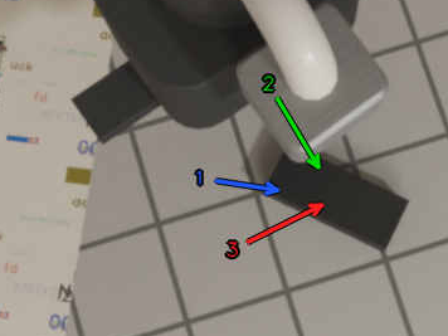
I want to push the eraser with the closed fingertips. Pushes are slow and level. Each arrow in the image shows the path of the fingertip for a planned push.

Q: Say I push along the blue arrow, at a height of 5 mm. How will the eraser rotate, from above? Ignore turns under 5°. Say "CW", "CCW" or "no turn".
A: no turn
